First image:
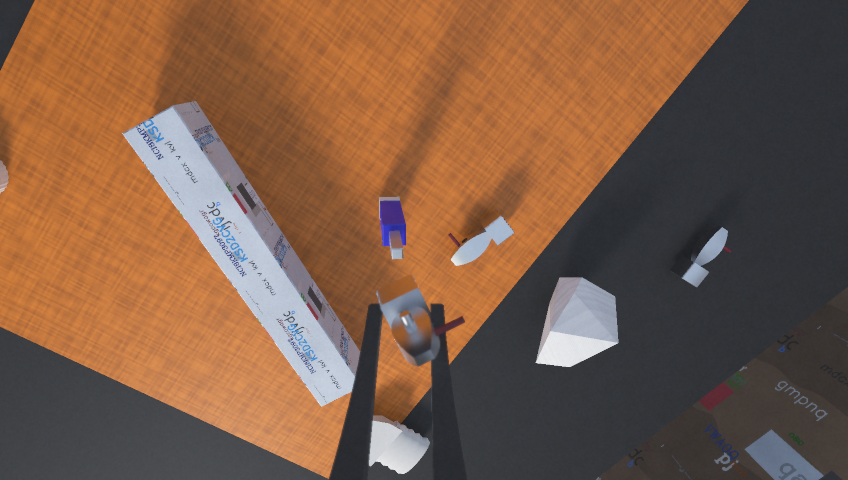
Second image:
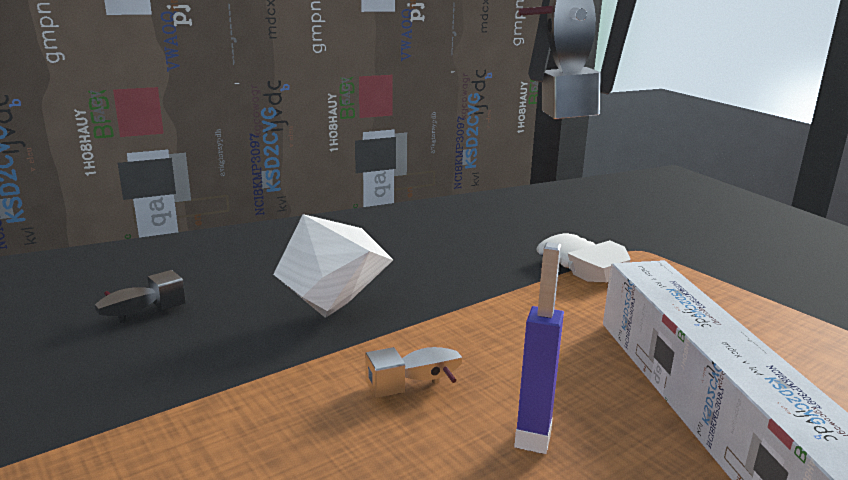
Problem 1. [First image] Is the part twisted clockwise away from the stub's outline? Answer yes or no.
No
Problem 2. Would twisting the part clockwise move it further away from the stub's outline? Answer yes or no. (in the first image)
No
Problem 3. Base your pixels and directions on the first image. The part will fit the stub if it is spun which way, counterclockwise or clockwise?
clockwise
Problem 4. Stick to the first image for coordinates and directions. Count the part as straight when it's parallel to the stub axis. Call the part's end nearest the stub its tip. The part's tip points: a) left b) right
a
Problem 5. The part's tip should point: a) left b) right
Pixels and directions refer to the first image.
b
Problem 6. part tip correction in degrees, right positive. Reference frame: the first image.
5
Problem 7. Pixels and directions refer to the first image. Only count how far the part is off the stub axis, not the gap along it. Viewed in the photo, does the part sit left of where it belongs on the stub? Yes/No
Yes
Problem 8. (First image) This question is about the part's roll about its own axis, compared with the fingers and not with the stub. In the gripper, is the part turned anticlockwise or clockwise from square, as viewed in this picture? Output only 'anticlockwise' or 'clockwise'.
anticlockwise
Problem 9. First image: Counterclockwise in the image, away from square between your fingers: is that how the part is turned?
Yes
